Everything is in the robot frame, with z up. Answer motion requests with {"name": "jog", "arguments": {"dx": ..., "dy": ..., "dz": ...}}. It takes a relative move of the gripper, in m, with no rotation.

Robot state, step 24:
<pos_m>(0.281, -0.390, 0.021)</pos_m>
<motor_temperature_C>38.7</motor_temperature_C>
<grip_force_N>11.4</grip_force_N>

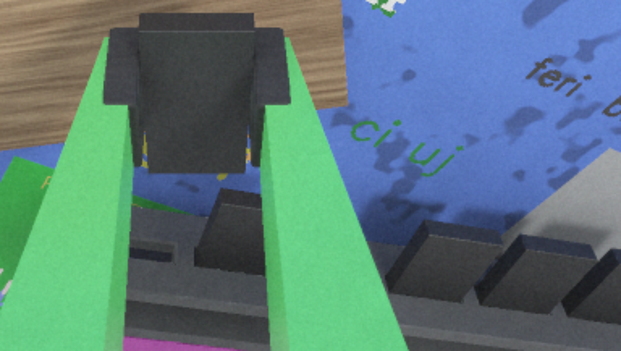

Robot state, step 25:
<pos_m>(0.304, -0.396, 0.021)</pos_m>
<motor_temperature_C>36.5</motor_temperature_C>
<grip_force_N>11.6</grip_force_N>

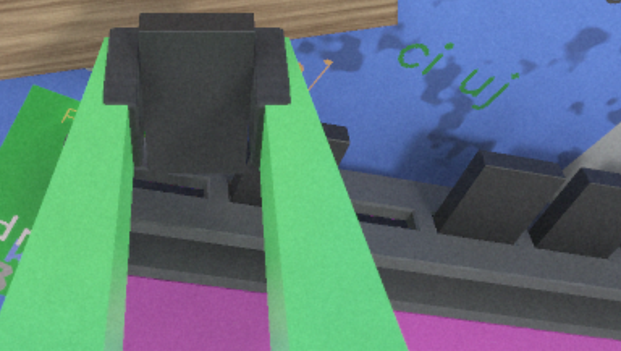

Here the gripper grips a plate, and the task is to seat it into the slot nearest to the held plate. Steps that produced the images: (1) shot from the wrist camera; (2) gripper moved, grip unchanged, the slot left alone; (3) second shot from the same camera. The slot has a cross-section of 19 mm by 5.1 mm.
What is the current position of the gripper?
(0.304, -0.396, 0.021)
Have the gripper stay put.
{"name": "jog", "arguments": {"dx": 0.000, "dy": 0.000, "dz": 0.000}}
